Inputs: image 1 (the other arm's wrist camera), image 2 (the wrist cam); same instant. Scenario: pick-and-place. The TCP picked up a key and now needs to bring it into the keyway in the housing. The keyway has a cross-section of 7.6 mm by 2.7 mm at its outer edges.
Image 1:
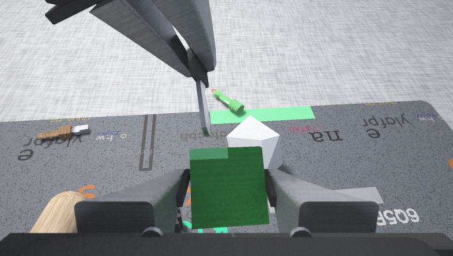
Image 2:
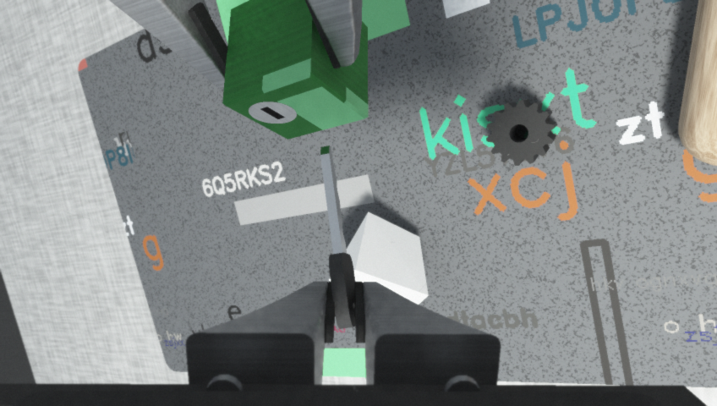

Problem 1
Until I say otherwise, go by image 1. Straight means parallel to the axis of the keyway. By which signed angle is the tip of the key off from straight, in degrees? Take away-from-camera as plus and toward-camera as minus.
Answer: -8°

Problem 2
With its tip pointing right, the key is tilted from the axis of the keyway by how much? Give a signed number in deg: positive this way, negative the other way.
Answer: 5

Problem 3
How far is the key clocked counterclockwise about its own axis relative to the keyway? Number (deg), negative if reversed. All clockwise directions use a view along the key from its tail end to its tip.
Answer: -23

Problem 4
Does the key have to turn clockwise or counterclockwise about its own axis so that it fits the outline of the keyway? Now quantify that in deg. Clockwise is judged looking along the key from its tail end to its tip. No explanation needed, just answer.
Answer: counterclockwise, 23°

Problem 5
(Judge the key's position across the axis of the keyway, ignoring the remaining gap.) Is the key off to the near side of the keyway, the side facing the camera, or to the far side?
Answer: far

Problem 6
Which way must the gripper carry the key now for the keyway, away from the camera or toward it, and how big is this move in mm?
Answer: Toward the camera, 7.3 mm.

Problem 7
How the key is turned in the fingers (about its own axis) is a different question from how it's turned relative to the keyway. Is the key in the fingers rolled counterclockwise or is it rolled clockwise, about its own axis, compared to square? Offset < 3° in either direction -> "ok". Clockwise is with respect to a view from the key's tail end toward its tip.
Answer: counterclockwise

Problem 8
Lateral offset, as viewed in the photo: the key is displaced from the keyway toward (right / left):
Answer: Left

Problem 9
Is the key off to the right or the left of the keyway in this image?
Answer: The left

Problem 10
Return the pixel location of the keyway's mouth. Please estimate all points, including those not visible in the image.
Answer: (237, 151)

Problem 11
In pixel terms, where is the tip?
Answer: (207, 135)

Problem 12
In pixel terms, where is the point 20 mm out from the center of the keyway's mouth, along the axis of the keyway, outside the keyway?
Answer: (234, 109)

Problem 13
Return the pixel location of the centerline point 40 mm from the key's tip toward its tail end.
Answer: (198, 67)

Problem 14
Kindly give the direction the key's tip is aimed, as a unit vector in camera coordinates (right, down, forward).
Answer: [0.15, 0.90, -0.40]

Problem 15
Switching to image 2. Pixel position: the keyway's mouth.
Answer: (272, 113)

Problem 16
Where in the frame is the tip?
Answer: (326, 147)

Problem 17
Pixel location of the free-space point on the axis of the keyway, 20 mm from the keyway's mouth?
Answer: (269, 180)

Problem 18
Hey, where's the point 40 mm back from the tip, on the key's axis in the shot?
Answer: (345, 292)

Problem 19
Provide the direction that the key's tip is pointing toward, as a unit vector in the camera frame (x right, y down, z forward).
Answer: [-0.14, -0.97, 0.18]

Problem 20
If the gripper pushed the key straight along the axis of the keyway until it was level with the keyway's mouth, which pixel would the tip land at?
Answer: (326, 114)

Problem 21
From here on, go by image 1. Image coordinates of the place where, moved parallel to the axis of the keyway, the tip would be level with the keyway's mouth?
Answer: (208, 156)

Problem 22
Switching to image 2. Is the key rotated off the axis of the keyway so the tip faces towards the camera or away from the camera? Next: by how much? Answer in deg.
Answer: towards, 4°

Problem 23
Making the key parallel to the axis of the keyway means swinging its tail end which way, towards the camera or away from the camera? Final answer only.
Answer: towards
